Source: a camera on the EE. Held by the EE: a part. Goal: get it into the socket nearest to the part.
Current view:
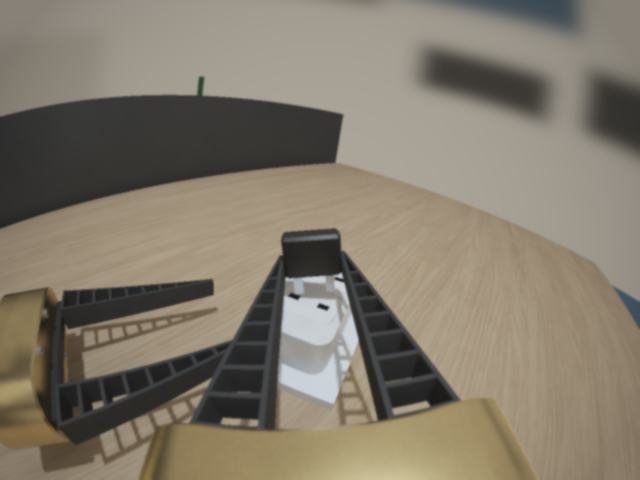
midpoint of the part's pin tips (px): (314, 291)
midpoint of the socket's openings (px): (308, 301)
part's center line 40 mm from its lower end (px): (310, 240)
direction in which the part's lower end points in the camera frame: [0.05, 0.92, 0.40]
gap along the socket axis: 4 mm
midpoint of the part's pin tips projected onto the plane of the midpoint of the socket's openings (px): (314, 295)
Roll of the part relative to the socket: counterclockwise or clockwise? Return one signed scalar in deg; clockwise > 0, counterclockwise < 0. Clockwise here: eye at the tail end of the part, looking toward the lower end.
-24
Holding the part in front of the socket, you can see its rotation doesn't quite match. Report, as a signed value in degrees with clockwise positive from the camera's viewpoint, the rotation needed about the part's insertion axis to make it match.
+24 degrees
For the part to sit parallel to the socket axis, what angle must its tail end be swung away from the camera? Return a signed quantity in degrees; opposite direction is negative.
-2
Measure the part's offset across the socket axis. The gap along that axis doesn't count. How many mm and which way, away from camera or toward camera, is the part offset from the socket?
8 mm away from the camera.
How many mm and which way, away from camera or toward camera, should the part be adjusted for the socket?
8 mm toward the camera.
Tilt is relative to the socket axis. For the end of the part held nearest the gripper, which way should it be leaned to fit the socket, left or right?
right
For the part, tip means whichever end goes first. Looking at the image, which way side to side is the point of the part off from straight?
Right
